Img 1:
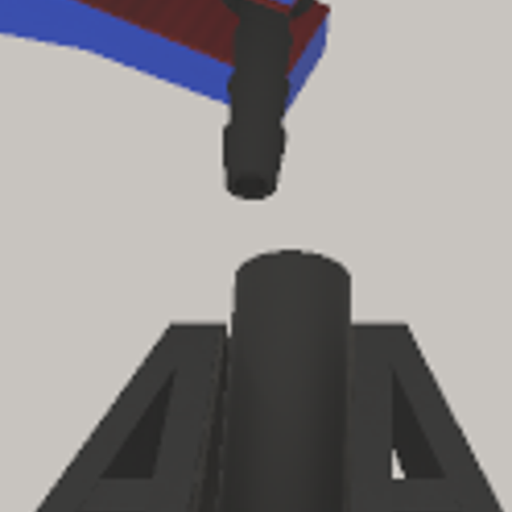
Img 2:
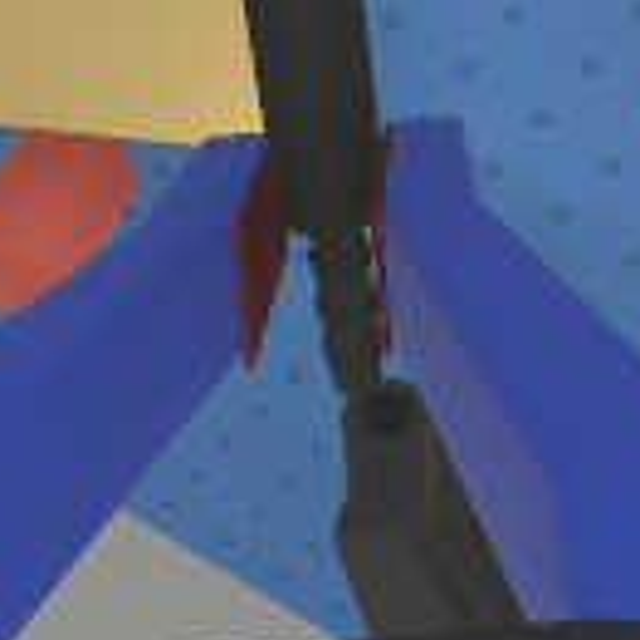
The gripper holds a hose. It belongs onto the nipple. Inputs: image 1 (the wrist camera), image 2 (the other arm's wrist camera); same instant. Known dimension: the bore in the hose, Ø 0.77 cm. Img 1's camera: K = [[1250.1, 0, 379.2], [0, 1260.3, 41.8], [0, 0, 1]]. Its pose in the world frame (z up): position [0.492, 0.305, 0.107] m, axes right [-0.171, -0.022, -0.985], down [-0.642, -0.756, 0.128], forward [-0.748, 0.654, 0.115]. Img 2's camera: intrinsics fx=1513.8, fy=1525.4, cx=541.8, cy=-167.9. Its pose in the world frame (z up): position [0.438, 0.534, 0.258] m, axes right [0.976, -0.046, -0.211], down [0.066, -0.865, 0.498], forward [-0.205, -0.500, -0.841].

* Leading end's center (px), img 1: [293, 276]
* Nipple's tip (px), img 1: [250, 185]
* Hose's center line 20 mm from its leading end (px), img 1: [284, 475]
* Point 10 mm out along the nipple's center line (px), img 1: [244, 266]
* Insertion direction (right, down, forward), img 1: [0.00, -0.76, 0.65]
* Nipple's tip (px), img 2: [357, 379]
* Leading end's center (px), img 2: [386, 413]
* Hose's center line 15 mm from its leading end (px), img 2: [389, 489]
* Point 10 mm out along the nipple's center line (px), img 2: [365, 435]
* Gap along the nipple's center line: 12.2 mm
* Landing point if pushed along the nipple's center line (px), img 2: [377, 346]
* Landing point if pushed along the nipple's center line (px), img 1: [298, 176]

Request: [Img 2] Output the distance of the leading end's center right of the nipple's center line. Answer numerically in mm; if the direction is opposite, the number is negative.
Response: 3.1

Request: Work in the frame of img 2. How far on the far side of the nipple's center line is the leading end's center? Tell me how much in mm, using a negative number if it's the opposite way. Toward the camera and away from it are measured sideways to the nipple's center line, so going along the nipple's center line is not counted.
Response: 4.7

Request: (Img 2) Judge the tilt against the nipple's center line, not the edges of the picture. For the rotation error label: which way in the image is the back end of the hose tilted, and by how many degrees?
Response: Left, 4°

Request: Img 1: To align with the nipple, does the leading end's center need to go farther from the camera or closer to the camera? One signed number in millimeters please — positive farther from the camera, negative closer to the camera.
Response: 2.4
